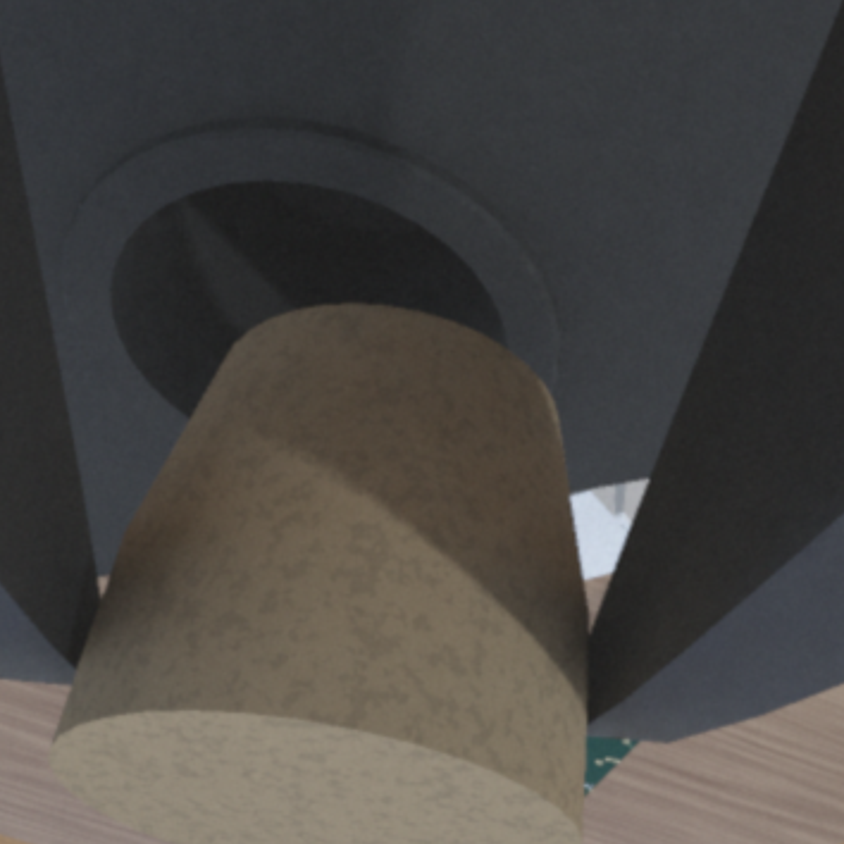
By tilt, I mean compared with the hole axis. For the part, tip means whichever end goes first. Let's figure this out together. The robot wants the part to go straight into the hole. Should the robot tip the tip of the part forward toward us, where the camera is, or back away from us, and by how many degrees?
Back away from us, 6 degrees.

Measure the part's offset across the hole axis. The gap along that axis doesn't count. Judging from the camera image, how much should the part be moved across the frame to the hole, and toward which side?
7 mm toward the left

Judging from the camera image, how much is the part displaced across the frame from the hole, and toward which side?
7 mm toward the right

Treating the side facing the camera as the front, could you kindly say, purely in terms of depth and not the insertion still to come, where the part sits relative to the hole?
In front of it

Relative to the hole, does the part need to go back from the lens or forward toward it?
Back from the lens, 7 mm.
